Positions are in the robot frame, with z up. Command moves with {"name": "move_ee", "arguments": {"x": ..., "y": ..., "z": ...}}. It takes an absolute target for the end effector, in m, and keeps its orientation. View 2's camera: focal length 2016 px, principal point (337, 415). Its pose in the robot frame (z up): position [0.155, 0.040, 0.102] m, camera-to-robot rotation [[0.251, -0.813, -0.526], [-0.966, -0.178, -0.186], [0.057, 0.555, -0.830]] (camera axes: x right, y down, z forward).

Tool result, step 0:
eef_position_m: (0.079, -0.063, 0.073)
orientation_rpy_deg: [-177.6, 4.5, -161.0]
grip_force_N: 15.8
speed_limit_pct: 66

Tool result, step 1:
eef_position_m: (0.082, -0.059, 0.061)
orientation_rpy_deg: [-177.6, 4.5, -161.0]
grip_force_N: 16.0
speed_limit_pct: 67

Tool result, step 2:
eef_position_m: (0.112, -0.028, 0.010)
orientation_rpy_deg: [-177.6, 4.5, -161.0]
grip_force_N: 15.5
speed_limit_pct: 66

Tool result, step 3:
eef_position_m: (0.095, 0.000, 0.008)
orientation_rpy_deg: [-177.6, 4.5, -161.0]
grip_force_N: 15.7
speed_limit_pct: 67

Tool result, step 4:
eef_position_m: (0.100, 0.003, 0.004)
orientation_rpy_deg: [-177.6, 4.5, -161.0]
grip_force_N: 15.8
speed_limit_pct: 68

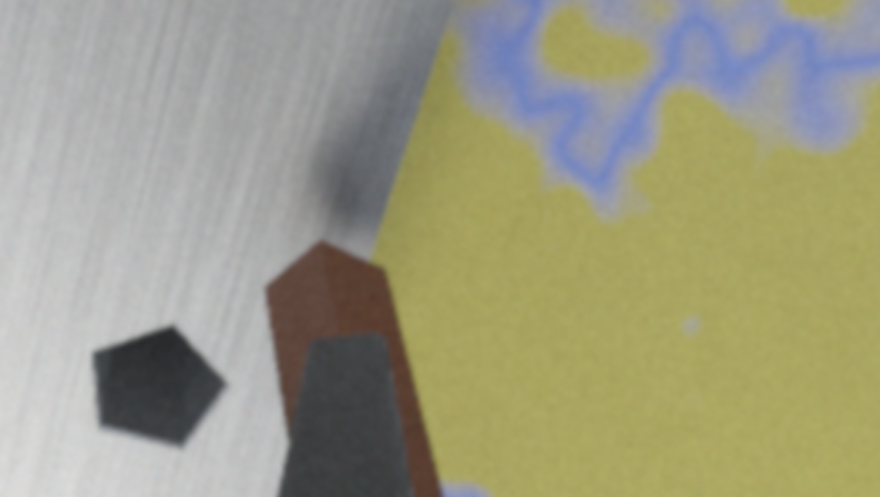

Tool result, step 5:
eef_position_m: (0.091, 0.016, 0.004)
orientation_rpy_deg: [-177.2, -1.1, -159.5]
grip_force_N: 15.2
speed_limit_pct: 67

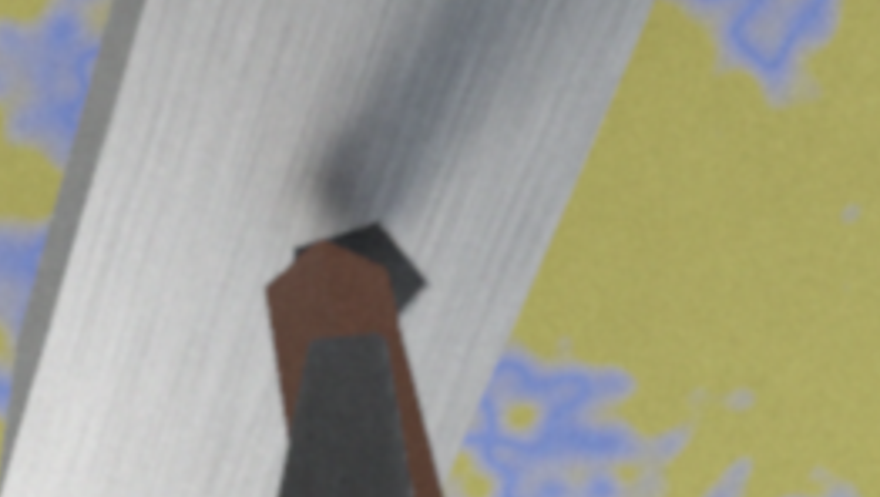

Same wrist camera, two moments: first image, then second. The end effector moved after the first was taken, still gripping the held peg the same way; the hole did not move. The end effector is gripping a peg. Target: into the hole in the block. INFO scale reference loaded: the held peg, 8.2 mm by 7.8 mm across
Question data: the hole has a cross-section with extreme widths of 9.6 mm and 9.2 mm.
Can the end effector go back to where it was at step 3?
{"name": "move_ee", "arguments": {"x": 0.095, "y": 0.000, "z": 0.008}}
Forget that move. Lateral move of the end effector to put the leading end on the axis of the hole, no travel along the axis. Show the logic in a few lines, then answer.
Now at (0.091, 0.016, 0.004)
Move by (-0.002, -0.003, 0.000)
x: 0.091 - 0.002 = 0.089
y: 0.016 - 0.003 = 0.013
z: 0.004 + 0.000 = 0.004
Answer: {"name": "move_ee", "arguments": {"x": 0.089, "y": 0.013, "z": 0.004}}
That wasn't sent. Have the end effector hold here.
{"name": "move_ee", "arguments": {"x": 0.091, "y": 0.016, "z": 0.004}}
